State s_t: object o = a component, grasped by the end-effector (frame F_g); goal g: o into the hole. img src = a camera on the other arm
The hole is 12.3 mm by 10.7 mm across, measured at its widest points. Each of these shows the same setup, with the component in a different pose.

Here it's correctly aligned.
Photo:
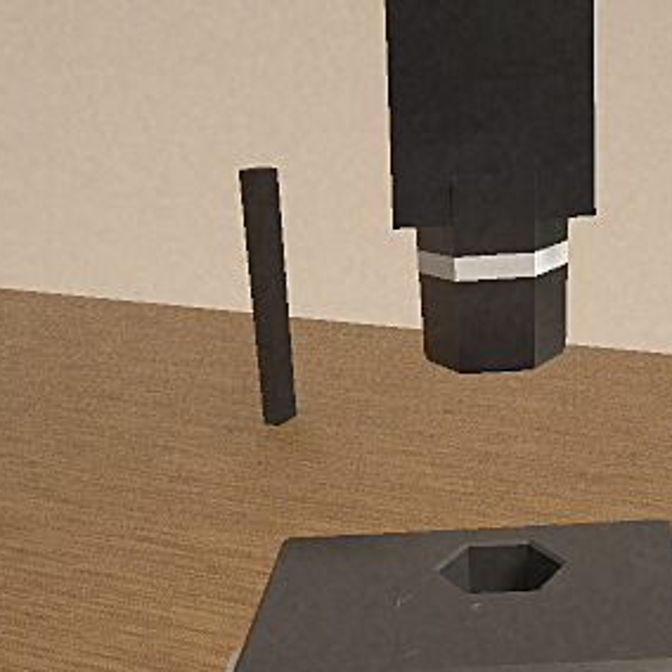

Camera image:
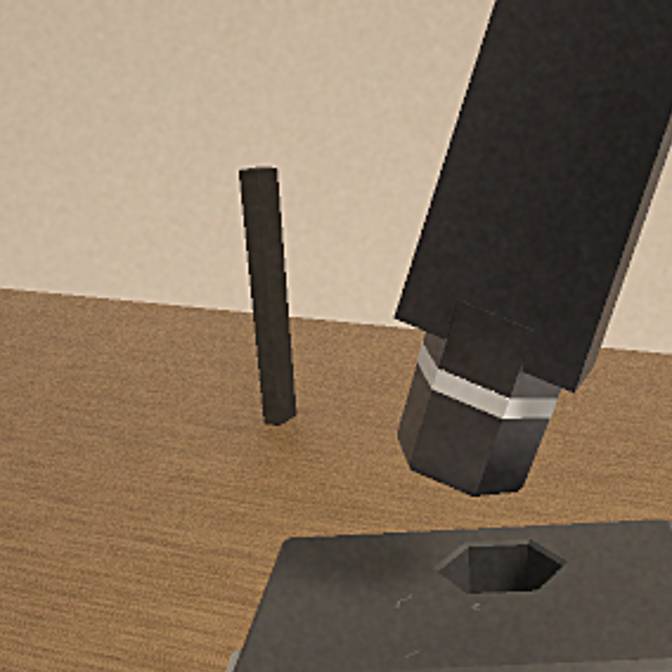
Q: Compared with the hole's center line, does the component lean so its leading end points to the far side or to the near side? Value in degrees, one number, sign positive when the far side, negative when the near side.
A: +2

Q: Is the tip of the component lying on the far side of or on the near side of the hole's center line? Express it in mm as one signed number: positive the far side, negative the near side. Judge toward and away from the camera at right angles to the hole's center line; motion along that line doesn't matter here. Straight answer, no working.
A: -3.9

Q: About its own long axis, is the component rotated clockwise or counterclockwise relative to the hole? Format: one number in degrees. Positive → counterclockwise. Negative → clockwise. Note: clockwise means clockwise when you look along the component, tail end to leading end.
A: -16

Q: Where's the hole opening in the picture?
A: (499, 564)

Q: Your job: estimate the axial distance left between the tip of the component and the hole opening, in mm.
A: 11.5 mm

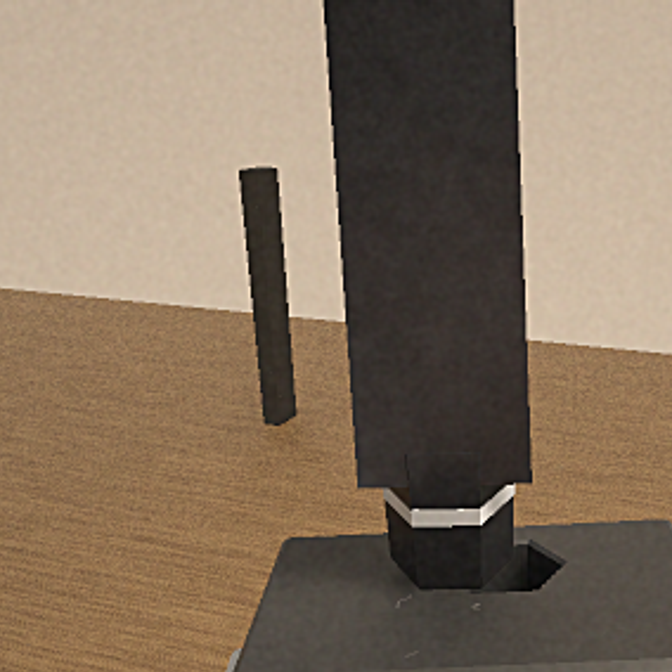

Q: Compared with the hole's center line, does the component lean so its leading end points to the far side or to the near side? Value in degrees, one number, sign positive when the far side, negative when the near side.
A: +7

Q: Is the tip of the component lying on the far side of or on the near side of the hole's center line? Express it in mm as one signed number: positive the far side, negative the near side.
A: -0.1

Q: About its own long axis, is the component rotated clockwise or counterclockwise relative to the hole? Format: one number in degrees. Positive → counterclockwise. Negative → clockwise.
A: -2

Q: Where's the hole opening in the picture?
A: (499, 564)

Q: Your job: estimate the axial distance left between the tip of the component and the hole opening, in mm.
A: 0.8 mm

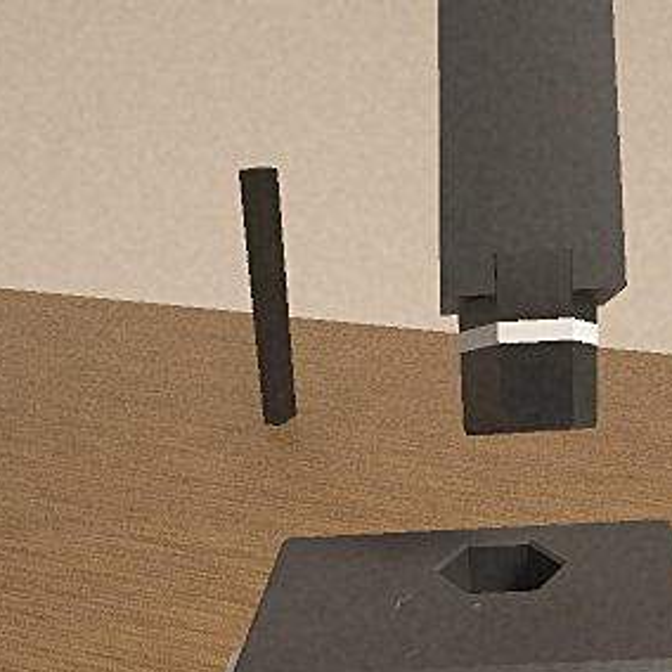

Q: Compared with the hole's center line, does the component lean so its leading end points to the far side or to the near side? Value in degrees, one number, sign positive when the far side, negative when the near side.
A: -19

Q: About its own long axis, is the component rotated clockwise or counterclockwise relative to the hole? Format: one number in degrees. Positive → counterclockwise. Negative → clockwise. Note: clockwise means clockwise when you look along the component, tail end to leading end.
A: +3

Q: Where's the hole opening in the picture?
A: (499, 564)

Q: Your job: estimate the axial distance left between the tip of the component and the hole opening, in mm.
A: 12.9 mm

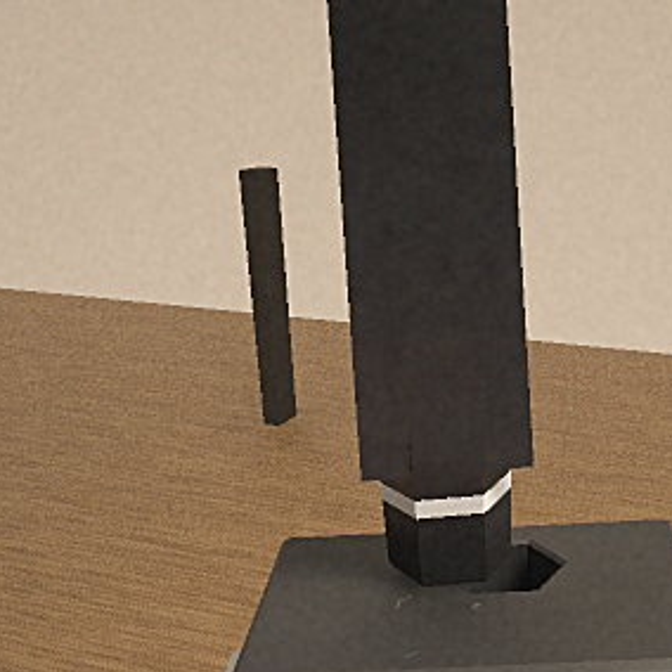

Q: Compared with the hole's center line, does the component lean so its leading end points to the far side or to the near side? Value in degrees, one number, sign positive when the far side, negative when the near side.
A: +1

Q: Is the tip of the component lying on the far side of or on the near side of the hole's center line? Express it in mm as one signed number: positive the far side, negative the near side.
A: -0.1

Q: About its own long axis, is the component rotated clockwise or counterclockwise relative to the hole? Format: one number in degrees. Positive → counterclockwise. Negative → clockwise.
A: +4

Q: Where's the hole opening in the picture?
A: (499, 564)

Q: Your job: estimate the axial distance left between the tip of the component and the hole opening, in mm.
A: 0.8 mm

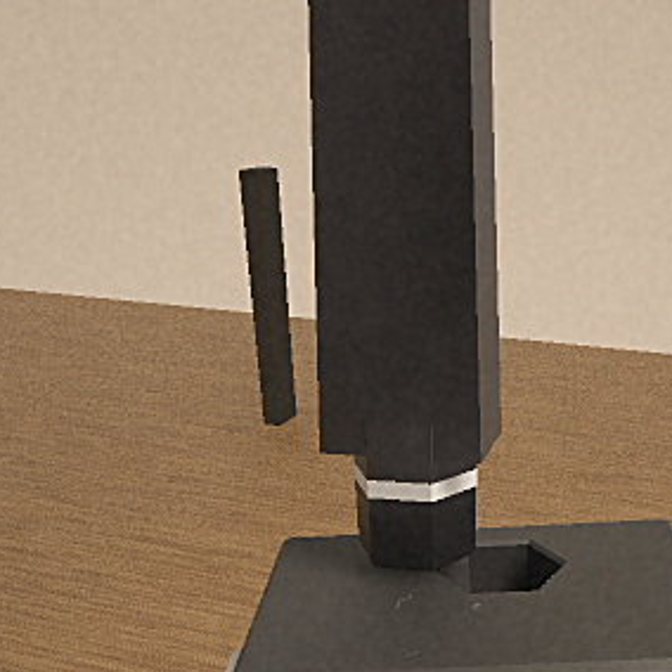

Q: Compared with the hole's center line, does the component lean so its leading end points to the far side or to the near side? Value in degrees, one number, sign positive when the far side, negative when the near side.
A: -2

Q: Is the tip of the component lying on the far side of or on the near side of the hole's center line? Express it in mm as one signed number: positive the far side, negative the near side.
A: +2.6

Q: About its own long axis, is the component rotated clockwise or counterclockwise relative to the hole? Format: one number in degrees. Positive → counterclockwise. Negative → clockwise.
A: -13

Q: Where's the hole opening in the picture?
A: (499, 564)

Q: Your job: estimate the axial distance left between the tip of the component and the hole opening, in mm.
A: 0.9 mm
